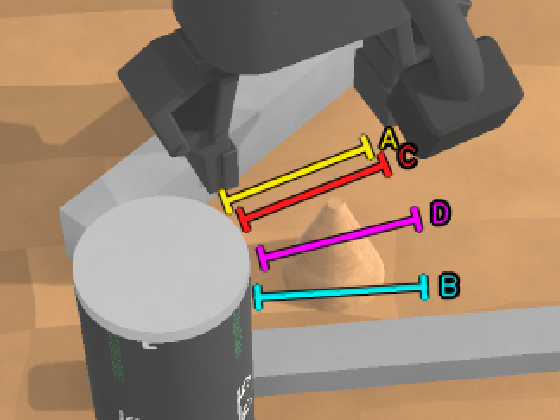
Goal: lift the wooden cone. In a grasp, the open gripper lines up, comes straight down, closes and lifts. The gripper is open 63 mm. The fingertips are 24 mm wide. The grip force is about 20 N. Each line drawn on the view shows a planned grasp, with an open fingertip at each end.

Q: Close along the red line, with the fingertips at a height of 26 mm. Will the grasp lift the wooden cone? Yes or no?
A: No
